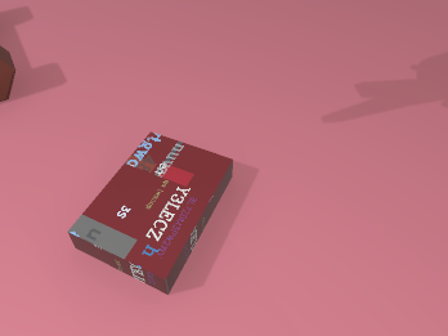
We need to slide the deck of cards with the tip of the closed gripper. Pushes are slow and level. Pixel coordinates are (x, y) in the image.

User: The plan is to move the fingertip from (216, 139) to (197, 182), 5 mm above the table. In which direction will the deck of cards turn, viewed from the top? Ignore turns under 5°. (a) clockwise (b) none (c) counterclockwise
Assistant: a
